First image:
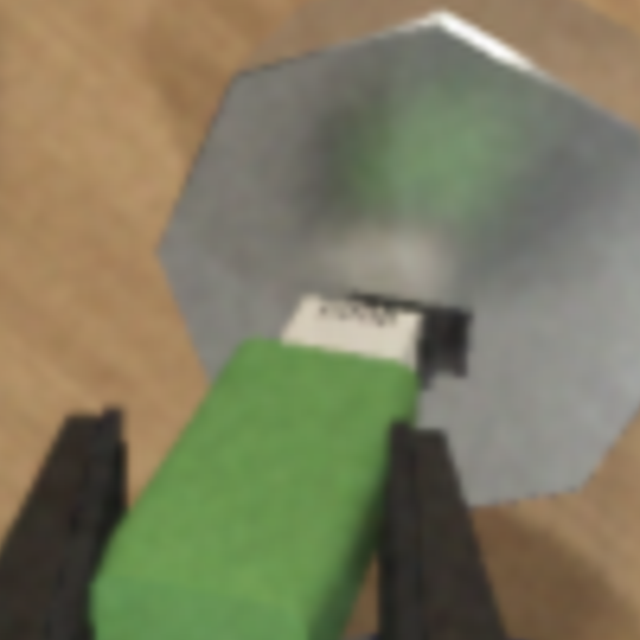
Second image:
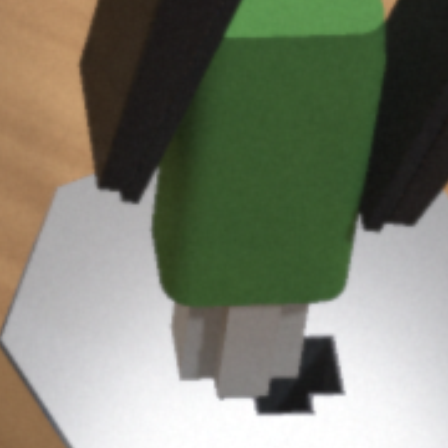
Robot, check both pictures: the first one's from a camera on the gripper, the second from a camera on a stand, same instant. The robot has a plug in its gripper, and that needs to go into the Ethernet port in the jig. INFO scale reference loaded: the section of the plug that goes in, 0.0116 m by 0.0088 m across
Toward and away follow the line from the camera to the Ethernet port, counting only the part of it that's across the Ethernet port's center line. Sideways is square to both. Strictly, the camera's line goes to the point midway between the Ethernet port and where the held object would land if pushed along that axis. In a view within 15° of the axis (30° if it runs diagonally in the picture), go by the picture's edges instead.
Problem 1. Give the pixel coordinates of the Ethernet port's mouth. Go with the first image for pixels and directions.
[408, 334]
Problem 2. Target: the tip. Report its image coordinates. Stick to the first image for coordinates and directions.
[361, 334]
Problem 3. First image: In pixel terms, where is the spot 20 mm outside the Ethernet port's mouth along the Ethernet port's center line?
[364, 430]
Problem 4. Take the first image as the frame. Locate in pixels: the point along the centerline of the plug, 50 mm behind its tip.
[211, 623]
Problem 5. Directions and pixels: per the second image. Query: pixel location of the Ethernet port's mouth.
[276, 367]
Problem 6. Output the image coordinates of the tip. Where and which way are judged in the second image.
[233, 353]
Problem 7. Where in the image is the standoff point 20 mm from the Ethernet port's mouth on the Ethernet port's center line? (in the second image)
[297, 239]
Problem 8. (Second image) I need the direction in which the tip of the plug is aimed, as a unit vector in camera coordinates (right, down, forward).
[0.02, 0.72, 0.70]
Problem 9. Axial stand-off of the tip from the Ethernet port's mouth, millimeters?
2.1 mm
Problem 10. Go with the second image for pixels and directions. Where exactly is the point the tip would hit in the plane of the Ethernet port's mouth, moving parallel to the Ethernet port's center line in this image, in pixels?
[231, 366]
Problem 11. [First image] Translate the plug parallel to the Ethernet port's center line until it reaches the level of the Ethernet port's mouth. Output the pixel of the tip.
[366, 325]
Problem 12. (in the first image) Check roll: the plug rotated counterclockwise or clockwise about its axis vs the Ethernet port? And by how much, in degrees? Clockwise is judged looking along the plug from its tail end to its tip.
0°
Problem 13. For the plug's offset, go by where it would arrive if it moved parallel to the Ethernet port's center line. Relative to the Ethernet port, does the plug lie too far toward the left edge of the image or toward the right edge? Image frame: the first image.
It lies too far toward the left edge.
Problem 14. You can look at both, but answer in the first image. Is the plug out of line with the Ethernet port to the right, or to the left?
left
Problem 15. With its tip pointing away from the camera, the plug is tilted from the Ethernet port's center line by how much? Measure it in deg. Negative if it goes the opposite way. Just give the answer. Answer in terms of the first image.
0
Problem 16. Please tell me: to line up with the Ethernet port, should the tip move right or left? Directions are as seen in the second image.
Right
